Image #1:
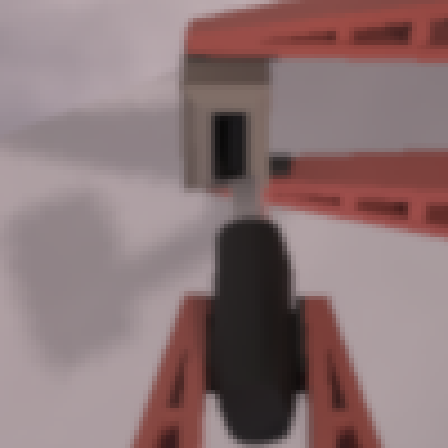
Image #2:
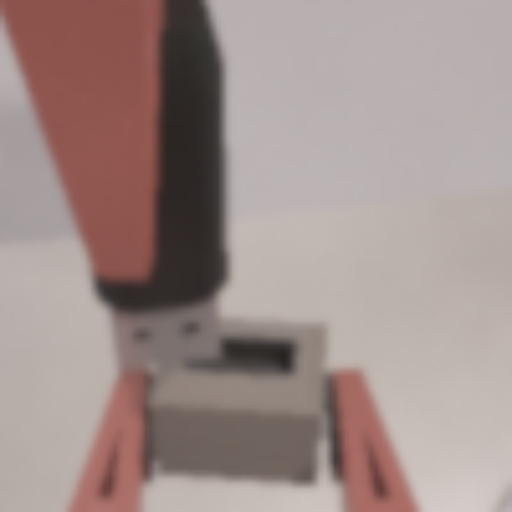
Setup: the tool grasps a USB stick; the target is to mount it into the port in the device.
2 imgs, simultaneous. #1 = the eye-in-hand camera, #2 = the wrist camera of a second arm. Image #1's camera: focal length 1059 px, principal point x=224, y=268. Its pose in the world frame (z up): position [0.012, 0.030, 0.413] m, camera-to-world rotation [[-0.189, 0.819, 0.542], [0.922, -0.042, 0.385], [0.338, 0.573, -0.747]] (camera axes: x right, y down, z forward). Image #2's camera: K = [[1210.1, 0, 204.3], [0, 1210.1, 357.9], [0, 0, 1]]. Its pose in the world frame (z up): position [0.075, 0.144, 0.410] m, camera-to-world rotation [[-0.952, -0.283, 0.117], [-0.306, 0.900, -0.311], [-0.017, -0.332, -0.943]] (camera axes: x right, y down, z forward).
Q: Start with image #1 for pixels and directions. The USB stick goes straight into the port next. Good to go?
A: Not yet. Twist the USB stick 15.4° clockwise, as seen from its back end. Shift the USB stick 3.9 mm to the left and 8.2 mm nearer to the camera. Then guide it straight in.
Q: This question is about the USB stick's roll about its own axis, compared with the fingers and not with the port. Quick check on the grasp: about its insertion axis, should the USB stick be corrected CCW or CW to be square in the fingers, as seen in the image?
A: CW
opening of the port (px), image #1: x=229, y=147
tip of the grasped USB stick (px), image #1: x=254, y=205
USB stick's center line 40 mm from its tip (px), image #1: x=254, y=386
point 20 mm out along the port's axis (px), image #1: x=229, y=223
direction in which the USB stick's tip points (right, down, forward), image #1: [0.02, -0.65, 0.76]
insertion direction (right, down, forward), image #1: [0.01, -0.65, 0.76]
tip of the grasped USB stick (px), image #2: x=166, y=350
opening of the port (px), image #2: x=240, y=354
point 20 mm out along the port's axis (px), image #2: x=240, y=232
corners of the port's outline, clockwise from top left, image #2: x=191, y=336, x=293, y=342, x=291, y=373, x=187, y=366
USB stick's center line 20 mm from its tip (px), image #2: x=155, y=222
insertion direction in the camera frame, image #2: [0.03, 0.64, 0.77]
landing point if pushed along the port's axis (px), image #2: x=168, y=376
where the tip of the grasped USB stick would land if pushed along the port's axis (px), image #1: x=253, y=188
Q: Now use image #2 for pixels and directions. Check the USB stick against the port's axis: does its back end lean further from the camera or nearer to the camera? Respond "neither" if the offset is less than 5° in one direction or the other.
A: neither
